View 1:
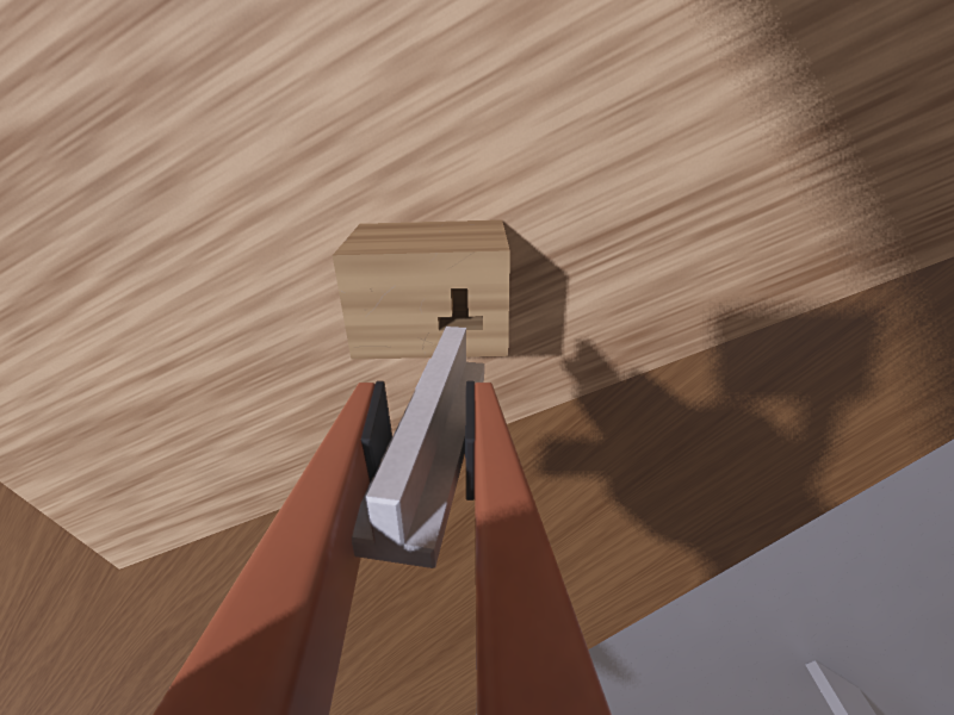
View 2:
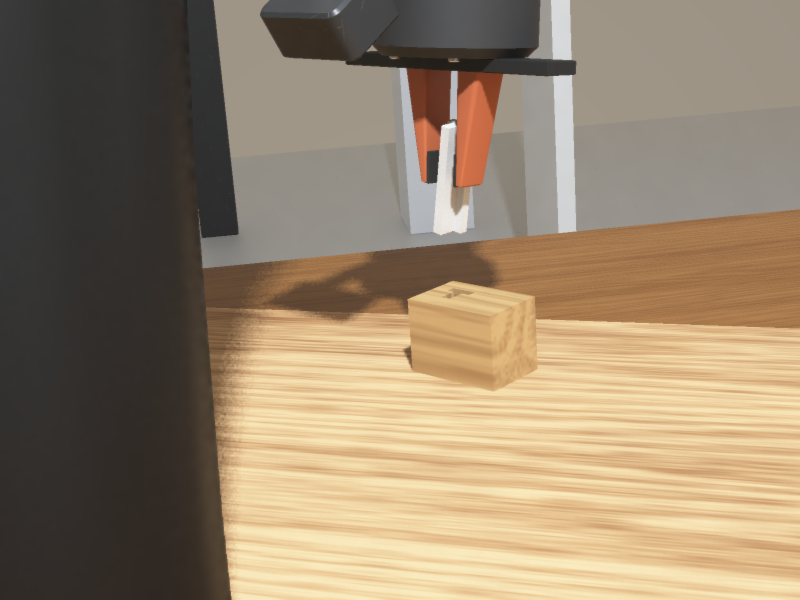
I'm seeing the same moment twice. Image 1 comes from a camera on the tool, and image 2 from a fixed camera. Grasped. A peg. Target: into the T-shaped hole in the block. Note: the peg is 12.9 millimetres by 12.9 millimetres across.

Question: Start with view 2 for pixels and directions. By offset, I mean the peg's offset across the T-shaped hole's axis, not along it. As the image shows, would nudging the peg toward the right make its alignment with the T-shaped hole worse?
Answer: No
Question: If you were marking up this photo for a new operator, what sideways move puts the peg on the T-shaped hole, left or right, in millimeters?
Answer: Right, 2 mm
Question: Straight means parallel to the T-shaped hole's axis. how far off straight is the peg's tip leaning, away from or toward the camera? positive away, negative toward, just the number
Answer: +6°
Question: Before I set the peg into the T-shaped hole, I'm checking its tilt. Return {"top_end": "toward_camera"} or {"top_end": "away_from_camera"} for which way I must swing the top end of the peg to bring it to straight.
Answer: {"top_end": "away_from_camera"}
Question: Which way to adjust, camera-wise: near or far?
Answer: Far.
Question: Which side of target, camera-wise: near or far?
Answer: Near.
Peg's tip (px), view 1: [457, 351]
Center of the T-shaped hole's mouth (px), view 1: [460, 309]
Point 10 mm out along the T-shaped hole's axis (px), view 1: [459, 324]
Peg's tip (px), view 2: [446, 231]
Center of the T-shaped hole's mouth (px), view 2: [454, 294]
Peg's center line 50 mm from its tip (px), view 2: [455, 124]
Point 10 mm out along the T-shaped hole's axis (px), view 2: [453, 273]
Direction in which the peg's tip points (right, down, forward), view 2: [-0.06, 0.92, 0.40]
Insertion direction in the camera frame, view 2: [0.07, 0.95, 0.30]
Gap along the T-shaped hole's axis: 31 mm
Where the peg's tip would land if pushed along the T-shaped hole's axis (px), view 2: [450, 295]
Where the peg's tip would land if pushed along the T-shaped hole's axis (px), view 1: [460, 299]
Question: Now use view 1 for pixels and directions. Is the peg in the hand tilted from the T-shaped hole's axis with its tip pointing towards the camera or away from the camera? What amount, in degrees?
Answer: Towards, 2°
